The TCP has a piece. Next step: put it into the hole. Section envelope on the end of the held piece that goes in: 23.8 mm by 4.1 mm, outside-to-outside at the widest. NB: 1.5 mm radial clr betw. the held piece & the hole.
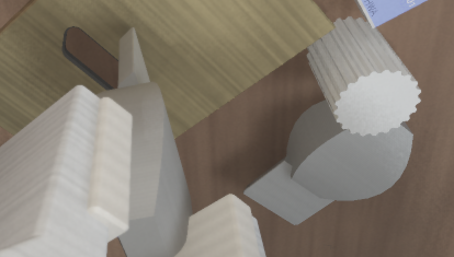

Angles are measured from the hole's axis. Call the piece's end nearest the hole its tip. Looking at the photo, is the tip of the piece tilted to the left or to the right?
To the left.
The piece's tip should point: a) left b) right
b
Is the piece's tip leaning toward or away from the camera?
It's leaning toward the camera.
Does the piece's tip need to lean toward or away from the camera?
It needs to lean away from the camera.
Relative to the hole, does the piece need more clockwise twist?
No.
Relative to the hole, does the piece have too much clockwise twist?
Yes.
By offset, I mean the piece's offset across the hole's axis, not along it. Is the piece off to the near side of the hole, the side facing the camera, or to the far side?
near
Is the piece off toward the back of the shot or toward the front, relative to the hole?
Toward the front
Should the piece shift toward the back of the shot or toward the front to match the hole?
Toward the back
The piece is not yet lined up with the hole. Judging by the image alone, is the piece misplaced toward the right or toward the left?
Toward the right
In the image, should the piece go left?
Yes
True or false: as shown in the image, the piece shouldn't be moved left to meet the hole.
False
